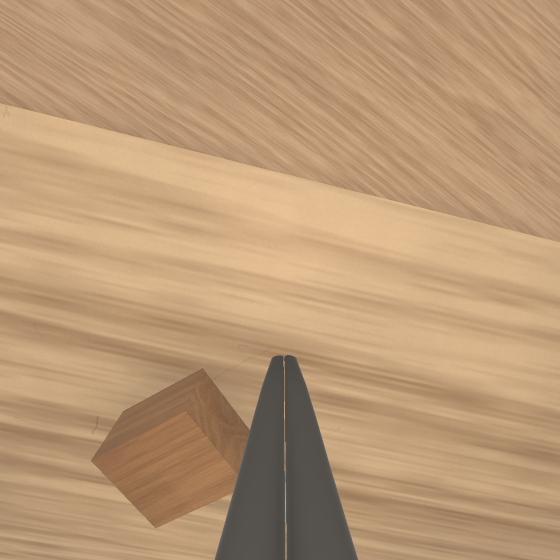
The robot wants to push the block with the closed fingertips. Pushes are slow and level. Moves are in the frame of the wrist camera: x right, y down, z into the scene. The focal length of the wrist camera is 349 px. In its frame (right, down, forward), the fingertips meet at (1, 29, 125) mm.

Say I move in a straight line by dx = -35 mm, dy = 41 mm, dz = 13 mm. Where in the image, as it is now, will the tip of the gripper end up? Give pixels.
(194, 455)

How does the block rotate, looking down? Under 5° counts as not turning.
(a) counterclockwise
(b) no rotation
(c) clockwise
c
